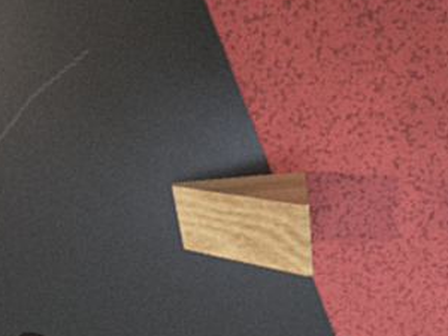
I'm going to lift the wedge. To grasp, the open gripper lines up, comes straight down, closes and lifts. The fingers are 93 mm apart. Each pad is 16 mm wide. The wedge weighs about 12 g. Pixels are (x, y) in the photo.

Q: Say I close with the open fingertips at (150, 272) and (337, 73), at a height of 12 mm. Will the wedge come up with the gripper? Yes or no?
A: No
